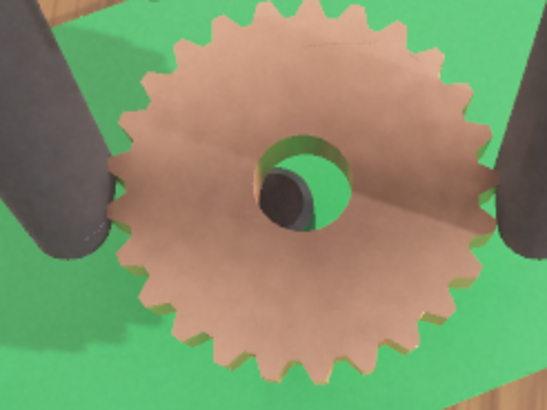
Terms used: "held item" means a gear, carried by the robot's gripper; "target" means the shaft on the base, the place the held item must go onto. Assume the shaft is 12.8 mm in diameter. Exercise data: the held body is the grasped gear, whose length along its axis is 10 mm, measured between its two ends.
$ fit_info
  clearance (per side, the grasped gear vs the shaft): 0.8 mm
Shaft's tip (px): (274, 201)
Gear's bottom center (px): (305, 199)
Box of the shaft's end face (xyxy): [245, 173, 303, 230]
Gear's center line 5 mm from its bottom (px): (304, 191)
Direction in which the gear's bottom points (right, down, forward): [0.00, 0.16, 0.99]
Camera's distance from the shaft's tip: 15.1 cm
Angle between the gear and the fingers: 12°

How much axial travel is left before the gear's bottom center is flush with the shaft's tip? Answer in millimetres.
Unclear from nearly end-on: probably 5 to 21 mm. A look from the side would help.
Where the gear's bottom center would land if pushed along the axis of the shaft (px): (308, 214)
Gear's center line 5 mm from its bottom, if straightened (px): (304, 191)

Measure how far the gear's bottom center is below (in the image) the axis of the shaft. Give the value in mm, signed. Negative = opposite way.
+2.1

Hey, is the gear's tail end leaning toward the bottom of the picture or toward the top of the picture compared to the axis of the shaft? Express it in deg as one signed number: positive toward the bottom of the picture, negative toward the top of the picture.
0
